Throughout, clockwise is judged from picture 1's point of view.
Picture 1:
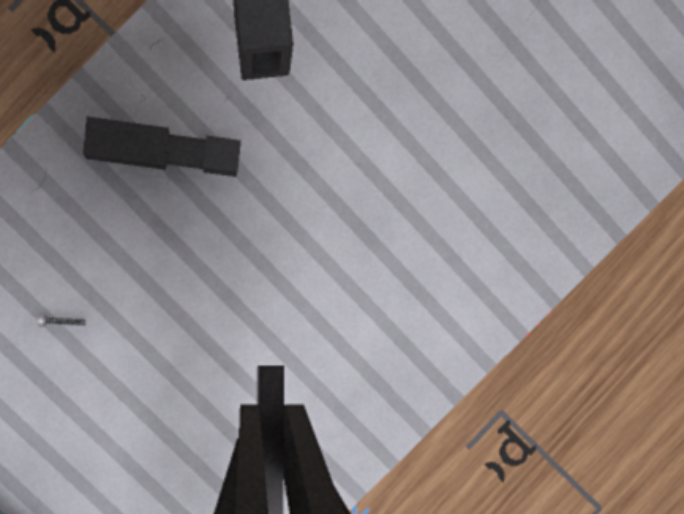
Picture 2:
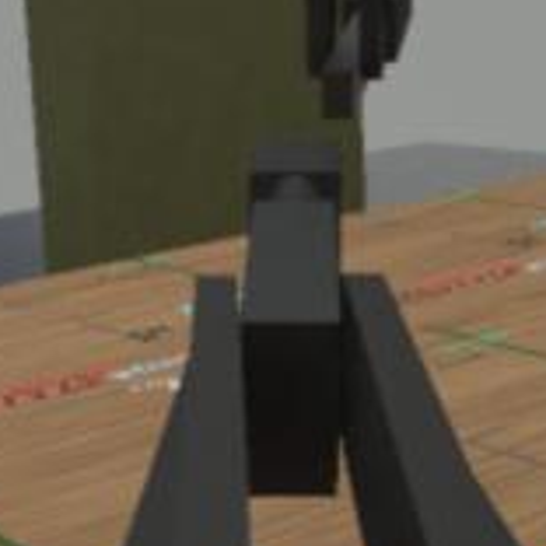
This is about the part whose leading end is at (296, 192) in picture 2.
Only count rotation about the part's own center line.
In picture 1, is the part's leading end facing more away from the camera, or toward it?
Toward
